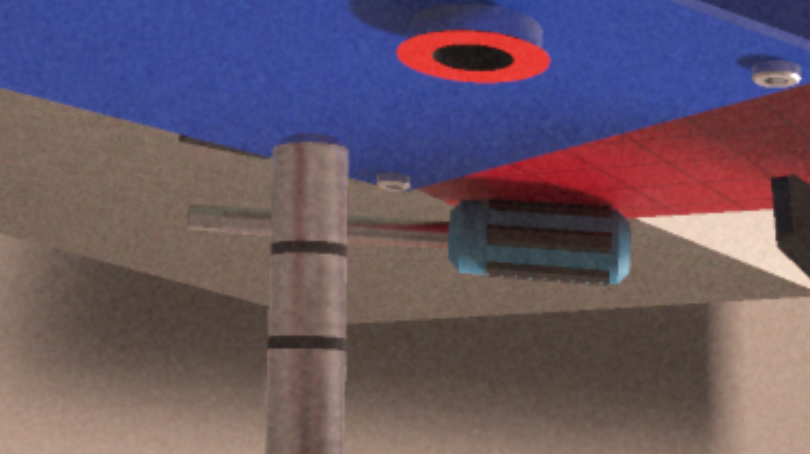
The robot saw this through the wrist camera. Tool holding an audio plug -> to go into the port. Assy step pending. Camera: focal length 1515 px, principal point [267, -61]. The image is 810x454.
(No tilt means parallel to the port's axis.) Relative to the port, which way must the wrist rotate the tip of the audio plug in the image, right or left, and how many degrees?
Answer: Right, 4.2 degrees
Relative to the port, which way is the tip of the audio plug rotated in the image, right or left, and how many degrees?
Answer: Left, 4.2 degrees
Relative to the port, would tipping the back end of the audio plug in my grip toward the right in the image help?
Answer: No
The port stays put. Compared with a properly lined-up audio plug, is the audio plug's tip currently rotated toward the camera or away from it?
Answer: The tip is rotated 5.2° toward the camera.
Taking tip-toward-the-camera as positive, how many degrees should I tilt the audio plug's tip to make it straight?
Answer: -5.2 degrees
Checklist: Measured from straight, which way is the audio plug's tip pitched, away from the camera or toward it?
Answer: The tip is pitched 5.2° toward the camera.
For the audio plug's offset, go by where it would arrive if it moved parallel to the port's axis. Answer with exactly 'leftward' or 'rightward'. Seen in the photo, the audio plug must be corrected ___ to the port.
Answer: rightward
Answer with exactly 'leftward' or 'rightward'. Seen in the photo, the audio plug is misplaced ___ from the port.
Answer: leftward
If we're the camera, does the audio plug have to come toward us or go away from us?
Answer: toward us
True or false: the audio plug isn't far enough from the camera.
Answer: False
